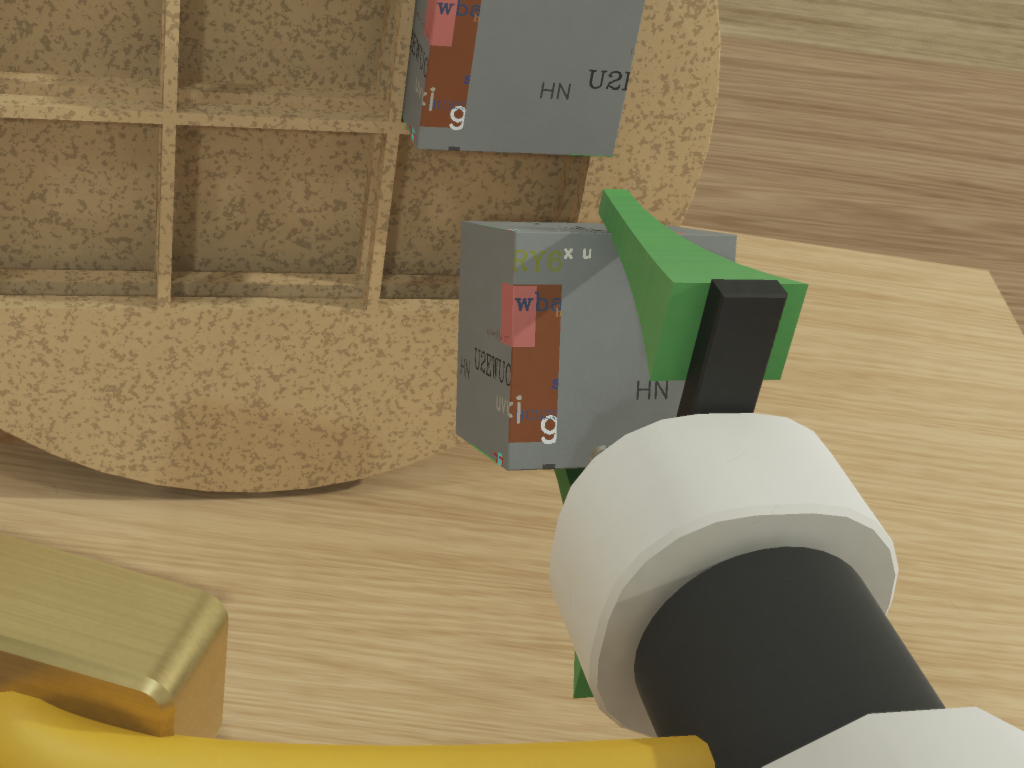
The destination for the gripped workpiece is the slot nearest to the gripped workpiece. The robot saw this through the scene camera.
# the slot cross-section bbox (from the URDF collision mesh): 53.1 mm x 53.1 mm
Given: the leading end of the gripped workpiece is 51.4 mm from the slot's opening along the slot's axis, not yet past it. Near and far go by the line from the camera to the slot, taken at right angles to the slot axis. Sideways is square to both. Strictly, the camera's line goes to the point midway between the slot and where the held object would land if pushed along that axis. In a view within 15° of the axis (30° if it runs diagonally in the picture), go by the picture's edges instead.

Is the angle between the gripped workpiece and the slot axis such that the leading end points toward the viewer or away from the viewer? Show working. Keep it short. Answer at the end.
Leading end at (559, 327)
30 mm back along its center line: (602, 343)
If it were straight, that would be at (593, 396)
The difference has a component of 35.7 px toward the viewer
At about 3.44 px/mm, that's 35.7 / 3.44 = 10.4 mm
Its back end leans asin(10.4 / 30) = 20° that way, so its leading end points away from the viewer
=> away

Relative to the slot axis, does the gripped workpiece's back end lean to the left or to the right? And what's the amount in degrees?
right, 14 deg

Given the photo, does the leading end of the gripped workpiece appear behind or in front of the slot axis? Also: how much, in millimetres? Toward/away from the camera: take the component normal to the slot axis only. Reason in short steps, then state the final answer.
Leading end at (559, 327), slot at (484, 227)
Gap along the axis ≈ 51.4 mm
Pushed straight in, it lands at (509, 229)
Its miss has a component of 12.6 px away from the viewer
Scale that way ≈ 3.13 px/mm
Offset = 12.6 / 3.13 = 4.0 mm
=> behind, 4.0 mm

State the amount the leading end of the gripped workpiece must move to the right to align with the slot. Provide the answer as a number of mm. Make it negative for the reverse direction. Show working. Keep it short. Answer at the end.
Leading end at (559, 327), slot at (484, 227)
Gap along the axis ≈ 51.4 mm
Pushed straight in, it lands at (509, 229)
Its miss has a component of 21.8 px to the right
Scale that way ≈ 3.66 px/mm
Offset = 21.8 / 3.66 = 6.0 mm
=> -6.0
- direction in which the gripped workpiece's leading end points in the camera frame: [-0.30, -0.16, 0.94]
